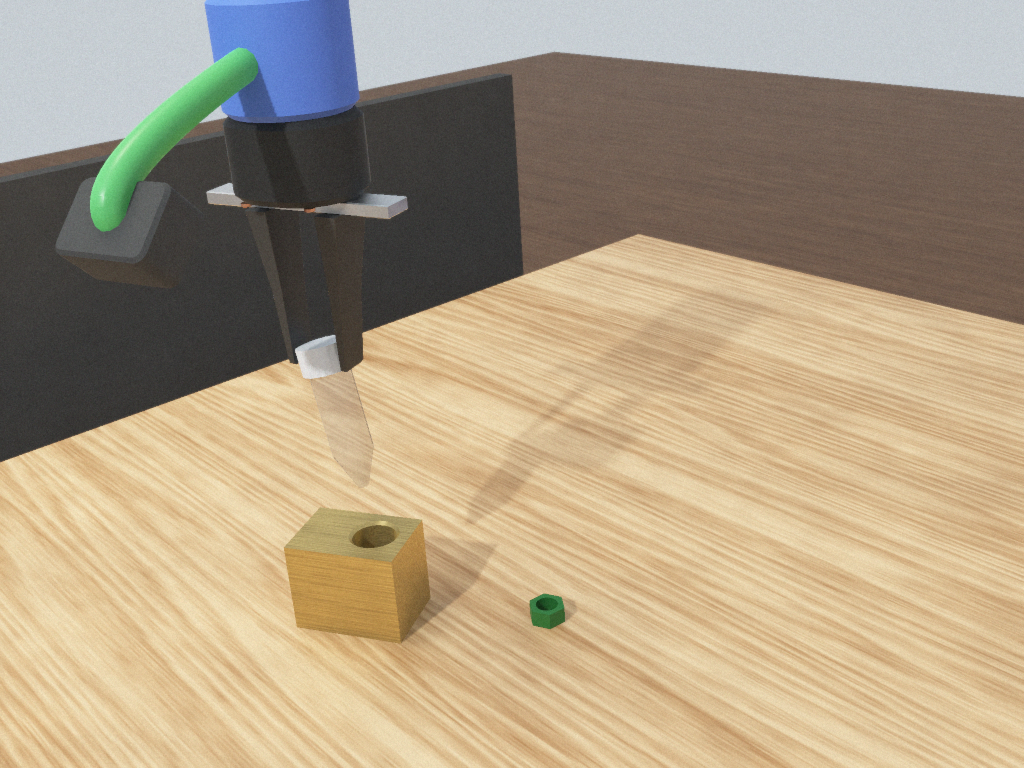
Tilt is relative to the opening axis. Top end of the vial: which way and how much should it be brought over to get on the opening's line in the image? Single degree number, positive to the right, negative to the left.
9°

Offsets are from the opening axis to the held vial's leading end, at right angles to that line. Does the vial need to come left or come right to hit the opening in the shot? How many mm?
Right, 2.0 mm

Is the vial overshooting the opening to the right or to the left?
left

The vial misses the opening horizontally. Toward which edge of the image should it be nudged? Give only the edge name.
right

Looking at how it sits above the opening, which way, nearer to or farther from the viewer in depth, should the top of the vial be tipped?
Toward the viewer

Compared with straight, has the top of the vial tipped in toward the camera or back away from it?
It has tipped 11 degrees back away from the camera.

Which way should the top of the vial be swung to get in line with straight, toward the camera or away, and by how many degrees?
Toward the camera, 11°

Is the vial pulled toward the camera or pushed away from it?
pushed
